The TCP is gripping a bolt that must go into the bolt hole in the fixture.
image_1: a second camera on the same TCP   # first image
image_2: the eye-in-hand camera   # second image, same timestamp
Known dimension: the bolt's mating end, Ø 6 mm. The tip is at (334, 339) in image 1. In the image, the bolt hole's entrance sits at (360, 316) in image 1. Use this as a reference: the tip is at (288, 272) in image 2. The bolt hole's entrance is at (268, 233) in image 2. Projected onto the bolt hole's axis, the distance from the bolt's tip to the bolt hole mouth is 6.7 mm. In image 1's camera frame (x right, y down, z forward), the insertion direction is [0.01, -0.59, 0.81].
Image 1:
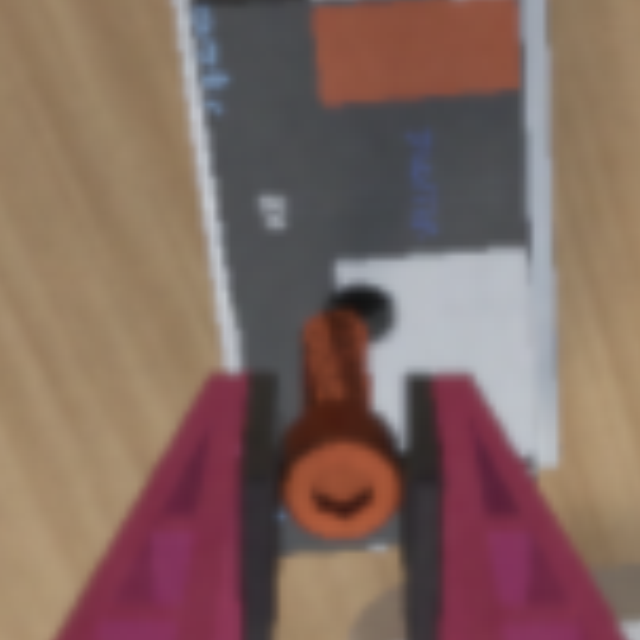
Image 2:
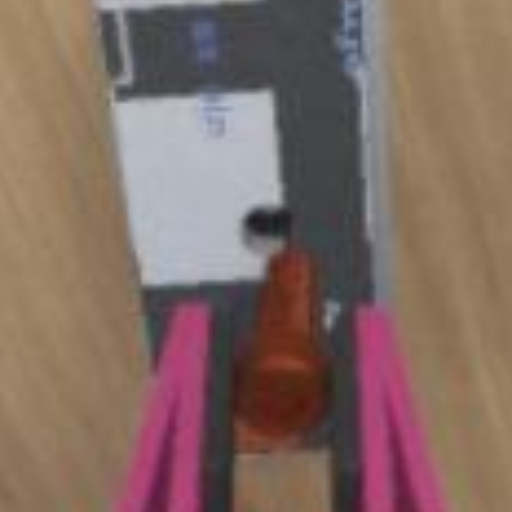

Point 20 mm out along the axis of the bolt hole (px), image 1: (362, 439)
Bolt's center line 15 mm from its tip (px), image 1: (338, 426)
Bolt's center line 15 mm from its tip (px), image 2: (284, 347)
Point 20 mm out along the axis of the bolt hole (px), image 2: (266, 318)
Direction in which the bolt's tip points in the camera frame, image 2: [0.00, -0.62, 0.79]
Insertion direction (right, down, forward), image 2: [-0.03, -0.57, 0.82]
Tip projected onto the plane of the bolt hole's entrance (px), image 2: (288, 245)
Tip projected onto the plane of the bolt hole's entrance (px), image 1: (334, 301)
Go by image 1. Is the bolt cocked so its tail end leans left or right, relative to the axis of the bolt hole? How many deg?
2° right
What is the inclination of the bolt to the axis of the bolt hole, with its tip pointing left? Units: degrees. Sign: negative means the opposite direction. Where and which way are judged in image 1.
2
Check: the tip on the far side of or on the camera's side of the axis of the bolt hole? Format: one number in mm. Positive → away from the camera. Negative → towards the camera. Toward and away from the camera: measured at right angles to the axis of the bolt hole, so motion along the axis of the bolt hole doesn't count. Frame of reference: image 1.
-2
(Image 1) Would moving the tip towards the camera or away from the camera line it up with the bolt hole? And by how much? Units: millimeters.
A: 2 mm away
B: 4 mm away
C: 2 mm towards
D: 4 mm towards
A
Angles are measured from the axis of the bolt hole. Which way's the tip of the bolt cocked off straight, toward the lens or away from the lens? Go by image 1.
Away
